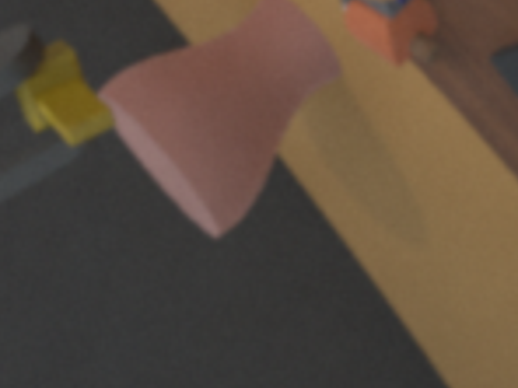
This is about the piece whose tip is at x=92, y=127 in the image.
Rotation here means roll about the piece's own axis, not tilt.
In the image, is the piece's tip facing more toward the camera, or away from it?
Toward

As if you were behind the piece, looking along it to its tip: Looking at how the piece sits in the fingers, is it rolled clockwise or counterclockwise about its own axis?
Counterclockwise

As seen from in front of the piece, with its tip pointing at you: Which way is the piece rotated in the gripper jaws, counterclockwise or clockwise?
Clockwise

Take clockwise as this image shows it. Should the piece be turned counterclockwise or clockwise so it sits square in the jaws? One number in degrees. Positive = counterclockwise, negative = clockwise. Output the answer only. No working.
+18

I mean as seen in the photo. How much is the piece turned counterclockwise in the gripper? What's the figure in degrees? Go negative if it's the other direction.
-18
